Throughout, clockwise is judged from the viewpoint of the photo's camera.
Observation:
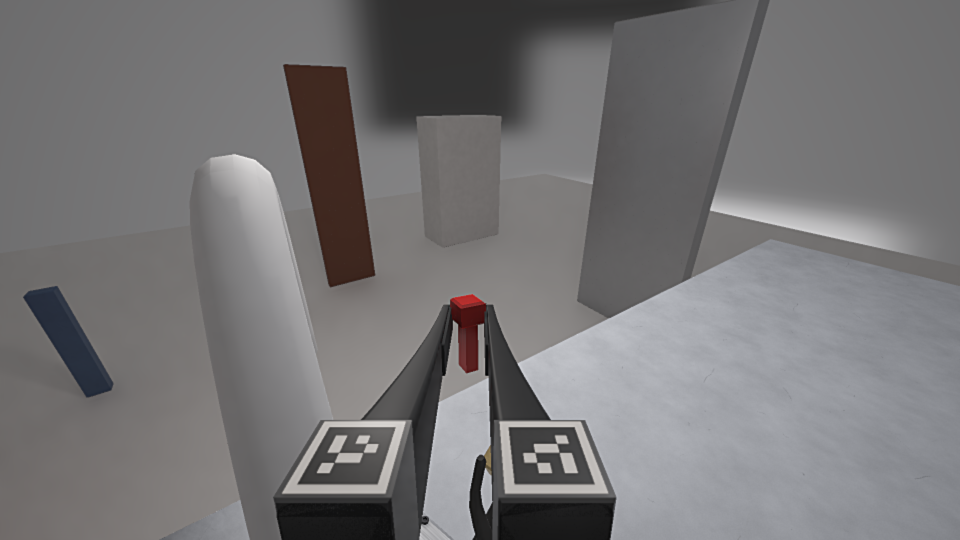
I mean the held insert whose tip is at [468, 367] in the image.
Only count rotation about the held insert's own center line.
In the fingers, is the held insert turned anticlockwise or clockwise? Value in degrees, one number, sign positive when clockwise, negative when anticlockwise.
-28

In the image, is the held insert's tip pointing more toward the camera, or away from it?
away
